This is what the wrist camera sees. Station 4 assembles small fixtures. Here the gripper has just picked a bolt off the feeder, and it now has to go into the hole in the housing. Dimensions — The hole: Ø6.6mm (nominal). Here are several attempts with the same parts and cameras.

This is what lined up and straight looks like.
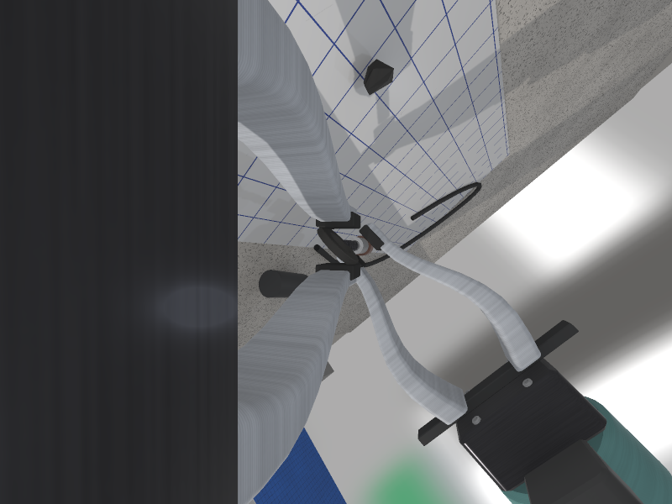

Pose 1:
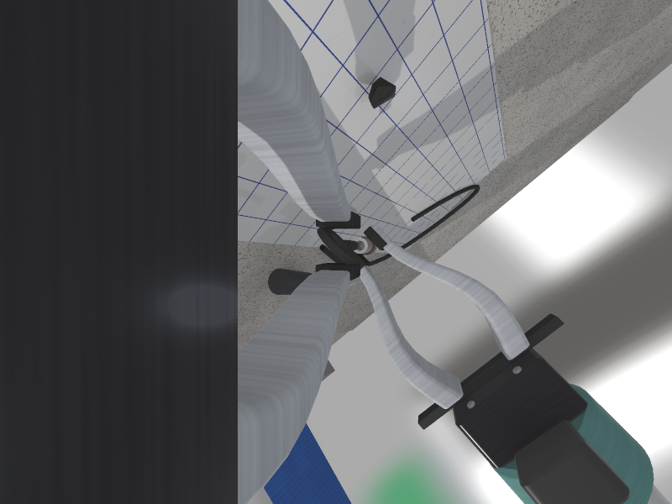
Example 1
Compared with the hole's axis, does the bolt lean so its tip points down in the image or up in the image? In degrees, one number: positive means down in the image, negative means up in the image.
0
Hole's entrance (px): x=359, y=245
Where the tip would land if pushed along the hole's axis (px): x=359, y=245

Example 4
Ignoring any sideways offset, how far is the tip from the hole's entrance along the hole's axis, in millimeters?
Can't tell exactly when looking along the axis: roughly 2 to 23 mm. A side view would help.

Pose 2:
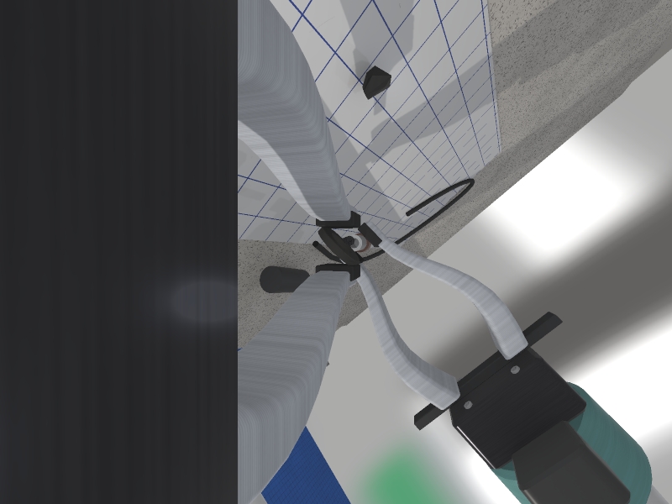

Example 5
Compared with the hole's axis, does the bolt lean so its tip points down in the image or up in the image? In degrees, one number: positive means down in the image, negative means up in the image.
-4
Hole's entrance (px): x=353, y=243
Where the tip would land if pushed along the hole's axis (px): x=353, y=240

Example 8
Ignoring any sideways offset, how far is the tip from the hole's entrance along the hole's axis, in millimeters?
Can't tell exactly when looking along the axis: roughly 0 to 15 mm. A side view would help.

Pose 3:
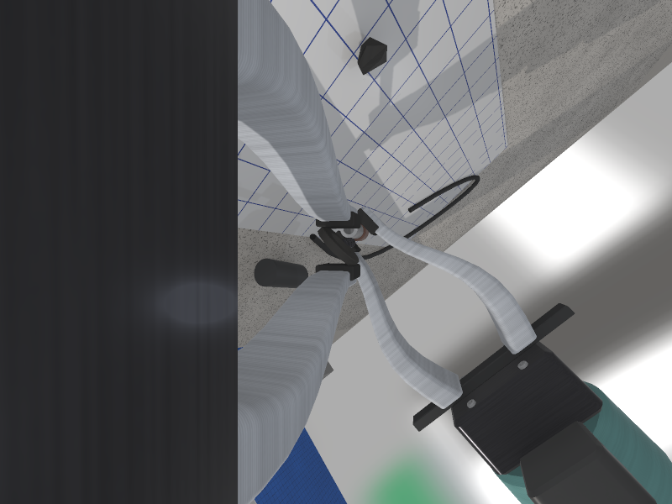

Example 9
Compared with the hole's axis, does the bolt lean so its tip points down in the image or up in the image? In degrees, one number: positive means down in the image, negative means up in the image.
-3
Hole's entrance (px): x=348, y=228
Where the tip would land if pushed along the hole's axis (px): x=350, y=242

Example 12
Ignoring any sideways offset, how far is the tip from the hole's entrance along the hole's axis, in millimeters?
Can't tell exactly when looking along the axis: roughly 0 to 3 mm. A side view would help.

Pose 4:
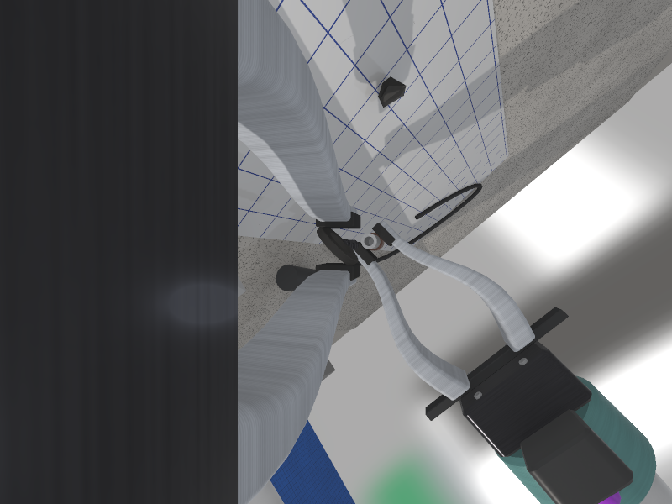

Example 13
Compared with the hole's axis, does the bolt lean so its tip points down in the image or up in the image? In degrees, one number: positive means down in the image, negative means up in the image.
-1
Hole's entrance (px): x=368, y=241
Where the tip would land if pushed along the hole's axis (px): x=361, y=245

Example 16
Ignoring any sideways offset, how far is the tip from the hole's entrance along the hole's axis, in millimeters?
Can't tell exactly when looking along the axis: roughly 8 to 29 mm. A side view would help.

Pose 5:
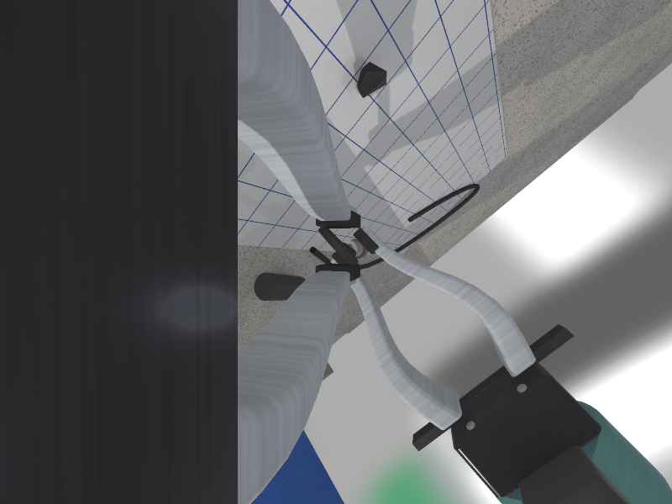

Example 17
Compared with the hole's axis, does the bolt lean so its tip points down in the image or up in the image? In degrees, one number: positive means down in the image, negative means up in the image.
8
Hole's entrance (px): x=348, y=249
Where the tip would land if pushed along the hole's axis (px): x=352, y=253

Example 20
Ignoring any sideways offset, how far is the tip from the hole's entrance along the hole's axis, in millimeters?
Can't tell exactly when looking along the axis: roughly 0 to 3 mm. A side view would help.

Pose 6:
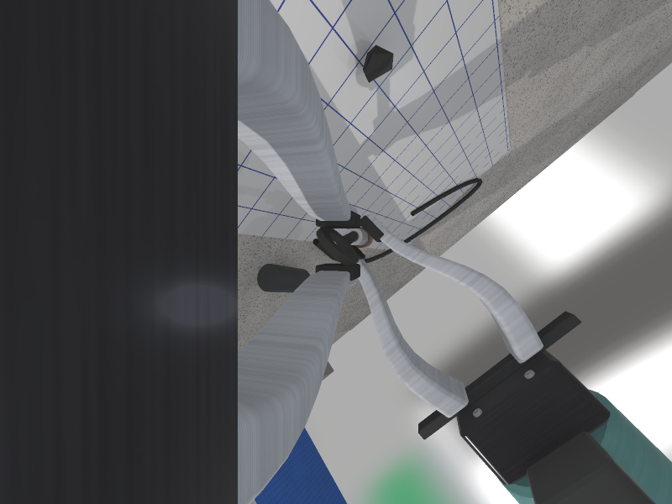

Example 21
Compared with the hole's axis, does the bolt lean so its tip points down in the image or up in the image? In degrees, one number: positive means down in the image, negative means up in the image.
-9
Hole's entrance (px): x=353, y=236
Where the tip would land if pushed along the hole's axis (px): x=353, y=236

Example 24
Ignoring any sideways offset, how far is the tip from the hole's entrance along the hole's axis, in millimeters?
Can't tell exactly when looking along the axis: roughly 0 to 3 mm. A side view would help.

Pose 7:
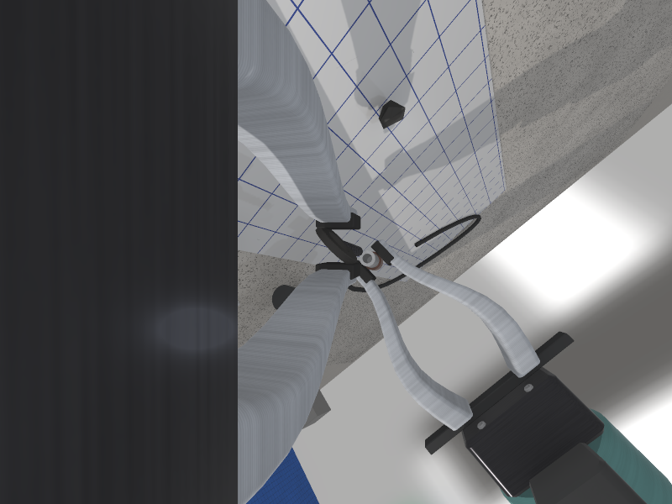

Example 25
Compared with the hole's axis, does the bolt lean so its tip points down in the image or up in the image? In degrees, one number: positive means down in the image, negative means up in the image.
0
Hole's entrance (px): x=367, y=258
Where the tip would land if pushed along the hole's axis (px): x=365, y=255

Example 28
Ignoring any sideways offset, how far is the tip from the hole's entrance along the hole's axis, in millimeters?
Can't tell exactly when looking along the axis: roughly 6 to 27 mm. A side view would help.
